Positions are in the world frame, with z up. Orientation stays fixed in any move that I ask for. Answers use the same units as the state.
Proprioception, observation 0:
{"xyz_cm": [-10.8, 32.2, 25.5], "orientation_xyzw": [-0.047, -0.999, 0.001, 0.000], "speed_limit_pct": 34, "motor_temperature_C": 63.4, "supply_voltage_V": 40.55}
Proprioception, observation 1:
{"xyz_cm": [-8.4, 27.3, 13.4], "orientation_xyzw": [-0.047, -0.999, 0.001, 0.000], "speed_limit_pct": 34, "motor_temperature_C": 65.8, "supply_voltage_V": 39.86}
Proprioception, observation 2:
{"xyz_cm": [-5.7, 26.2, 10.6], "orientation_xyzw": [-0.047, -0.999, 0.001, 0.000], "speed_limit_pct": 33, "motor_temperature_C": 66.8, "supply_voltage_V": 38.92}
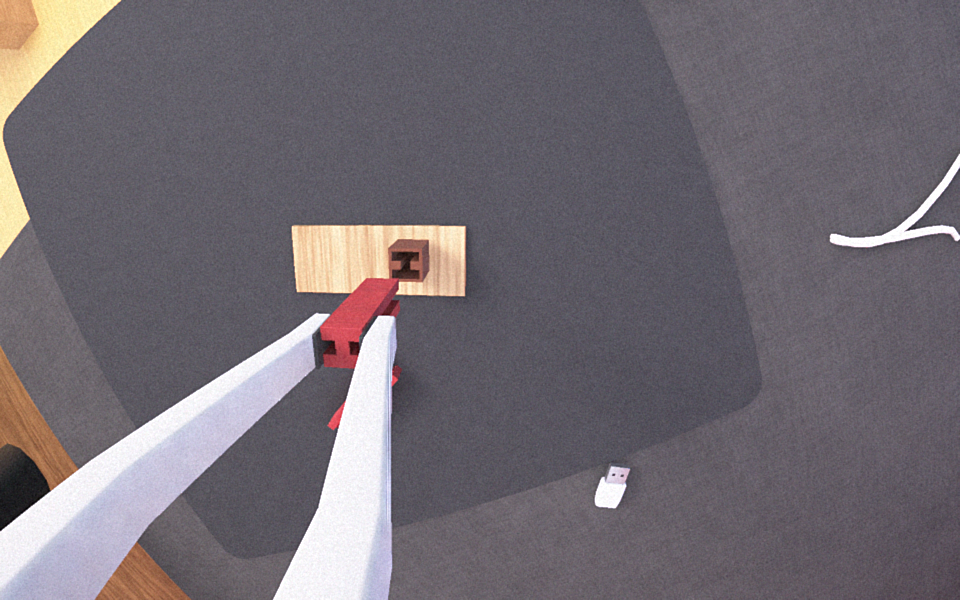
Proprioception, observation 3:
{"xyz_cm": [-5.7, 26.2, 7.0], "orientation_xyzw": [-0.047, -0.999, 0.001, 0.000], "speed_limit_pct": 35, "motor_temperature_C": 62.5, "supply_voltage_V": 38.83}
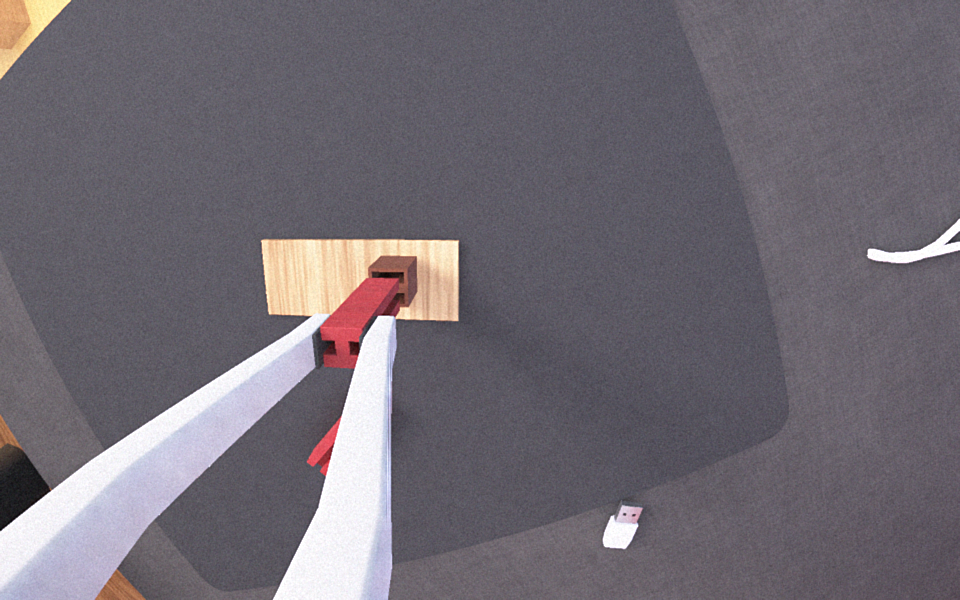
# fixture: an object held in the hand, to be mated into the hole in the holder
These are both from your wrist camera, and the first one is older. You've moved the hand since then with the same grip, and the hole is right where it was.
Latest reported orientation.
[-0.047, -0.999, 0.001, 0.000]
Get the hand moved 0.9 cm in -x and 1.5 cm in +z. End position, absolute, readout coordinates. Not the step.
[-6.6, 26.2, 8.5]
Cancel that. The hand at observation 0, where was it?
[-10.8, 32.2, 25.5]
